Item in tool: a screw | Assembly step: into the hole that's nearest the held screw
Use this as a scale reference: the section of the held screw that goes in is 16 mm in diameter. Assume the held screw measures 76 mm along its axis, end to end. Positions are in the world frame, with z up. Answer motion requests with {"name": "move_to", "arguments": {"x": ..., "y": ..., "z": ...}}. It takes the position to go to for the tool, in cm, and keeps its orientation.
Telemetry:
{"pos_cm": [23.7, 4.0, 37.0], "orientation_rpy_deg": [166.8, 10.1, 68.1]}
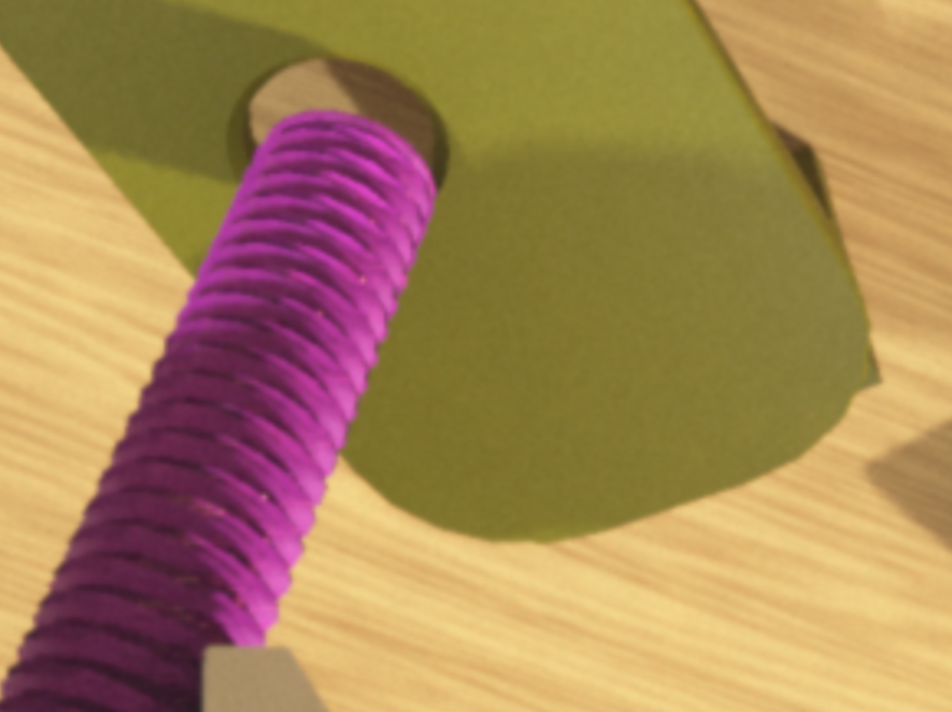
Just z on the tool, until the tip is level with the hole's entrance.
{"name": "move_to", "arguments": {"x": 23.7, "y": 4.0, "z": 36.6}}
